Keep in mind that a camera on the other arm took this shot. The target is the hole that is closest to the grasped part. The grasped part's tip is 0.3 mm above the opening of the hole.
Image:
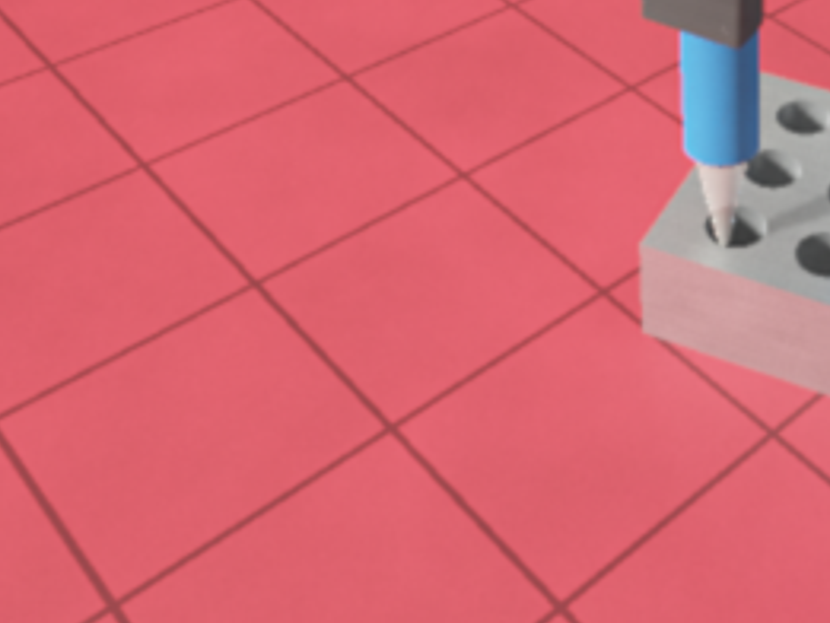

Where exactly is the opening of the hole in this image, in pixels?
(736, 226)

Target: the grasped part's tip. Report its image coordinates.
(723, 242)

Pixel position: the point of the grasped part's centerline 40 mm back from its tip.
(720, 54)

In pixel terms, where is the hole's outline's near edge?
(735, 248)

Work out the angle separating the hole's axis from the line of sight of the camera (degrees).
46°

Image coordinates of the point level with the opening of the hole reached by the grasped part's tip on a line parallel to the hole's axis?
(723, 243)

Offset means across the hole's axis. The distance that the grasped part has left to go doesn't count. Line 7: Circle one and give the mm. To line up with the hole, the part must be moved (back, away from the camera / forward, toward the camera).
Back, away from the camera, 4.8 mm

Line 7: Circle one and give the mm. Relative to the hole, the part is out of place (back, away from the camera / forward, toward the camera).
Forward, toward the camera, 4.8 mm

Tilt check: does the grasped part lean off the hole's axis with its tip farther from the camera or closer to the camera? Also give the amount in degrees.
Closer, 8°

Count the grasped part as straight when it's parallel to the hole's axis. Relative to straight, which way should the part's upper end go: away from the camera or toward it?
Its upper end should go toward the camera.

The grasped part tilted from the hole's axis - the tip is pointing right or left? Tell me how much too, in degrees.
Right, 2°
